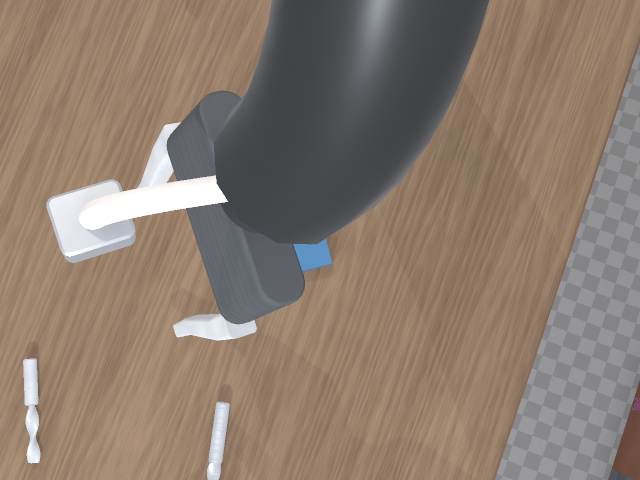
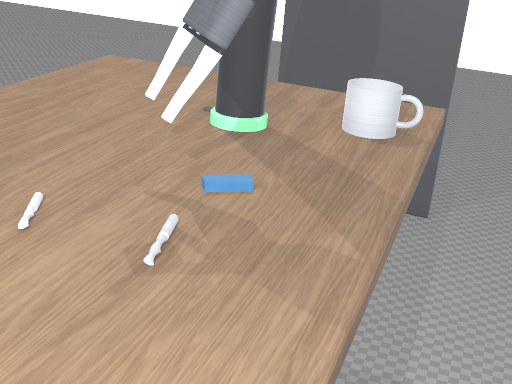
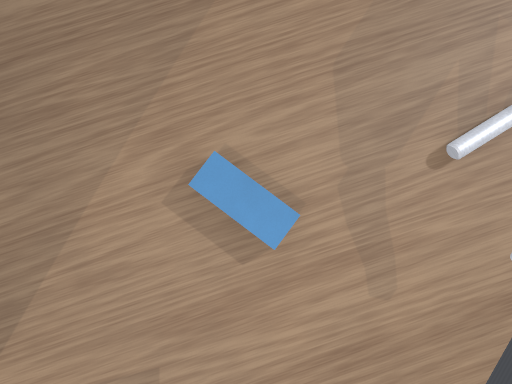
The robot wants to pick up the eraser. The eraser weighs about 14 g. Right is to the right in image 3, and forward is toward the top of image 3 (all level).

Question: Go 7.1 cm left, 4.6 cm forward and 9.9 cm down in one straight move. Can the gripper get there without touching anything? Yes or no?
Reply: No
